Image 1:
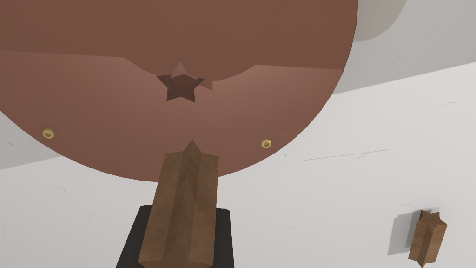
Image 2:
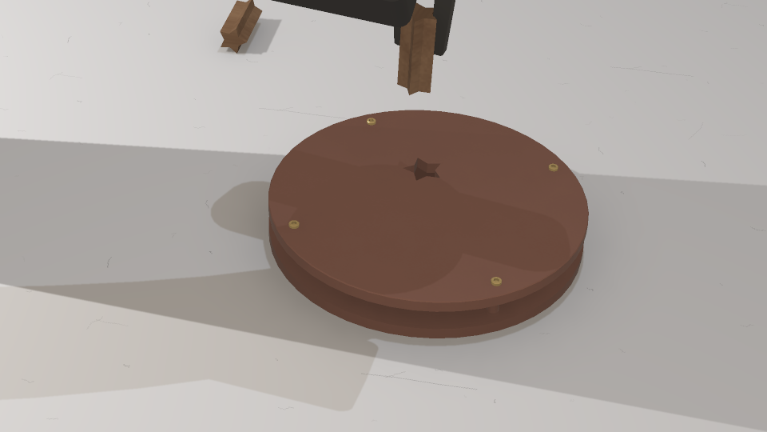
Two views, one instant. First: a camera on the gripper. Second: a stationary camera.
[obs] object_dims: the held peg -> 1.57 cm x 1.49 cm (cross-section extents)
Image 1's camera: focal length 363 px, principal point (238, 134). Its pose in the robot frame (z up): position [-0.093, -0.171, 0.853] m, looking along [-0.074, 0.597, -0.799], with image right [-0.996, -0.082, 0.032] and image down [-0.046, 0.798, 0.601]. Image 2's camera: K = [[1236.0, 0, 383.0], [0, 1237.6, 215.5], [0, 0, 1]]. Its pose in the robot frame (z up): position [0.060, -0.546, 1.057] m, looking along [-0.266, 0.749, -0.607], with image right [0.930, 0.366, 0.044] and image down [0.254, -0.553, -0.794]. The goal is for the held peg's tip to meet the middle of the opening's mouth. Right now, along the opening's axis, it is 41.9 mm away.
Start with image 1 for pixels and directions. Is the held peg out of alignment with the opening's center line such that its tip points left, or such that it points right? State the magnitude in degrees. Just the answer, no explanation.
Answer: Right, 2°

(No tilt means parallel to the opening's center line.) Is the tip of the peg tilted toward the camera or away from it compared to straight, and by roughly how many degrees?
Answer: Away from the camera, 3°

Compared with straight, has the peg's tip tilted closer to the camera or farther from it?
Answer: Farther from the camera.

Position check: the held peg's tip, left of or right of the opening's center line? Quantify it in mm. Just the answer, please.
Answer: Right, 7.5 mm

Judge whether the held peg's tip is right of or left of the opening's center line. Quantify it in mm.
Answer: Right, 7.5 mm

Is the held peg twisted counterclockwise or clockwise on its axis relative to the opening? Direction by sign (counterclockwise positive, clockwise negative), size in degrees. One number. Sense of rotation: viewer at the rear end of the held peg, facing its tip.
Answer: 0

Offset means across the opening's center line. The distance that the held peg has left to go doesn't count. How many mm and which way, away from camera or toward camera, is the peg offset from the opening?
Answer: 1.3 mm away from the camera.

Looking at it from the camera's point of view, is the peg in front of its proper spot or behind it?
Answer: behind
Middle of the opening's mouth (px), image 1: (180, 84)
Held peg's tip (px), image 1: (192, 161)
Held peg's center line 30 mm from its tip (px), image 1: (180, 242)
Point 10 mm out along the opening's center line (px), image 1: (178, 98)
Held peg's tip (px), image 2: (415, 85)
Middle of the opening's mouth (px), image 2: (423, 169)
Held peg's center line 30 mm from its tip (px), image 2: (420, 27)
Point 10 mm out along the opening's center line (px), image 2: (424, 151)
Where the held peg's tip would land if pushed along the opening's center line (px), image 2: (410, 163)
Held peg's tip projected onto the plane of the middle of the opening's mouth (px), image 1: (199, 90)

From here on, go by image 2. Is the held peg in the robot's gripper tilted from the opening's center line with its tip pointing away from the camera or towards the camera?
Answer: Away

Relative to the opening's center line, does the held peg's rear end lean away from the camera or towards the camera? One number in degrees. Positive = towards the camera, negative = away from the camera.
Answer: 3
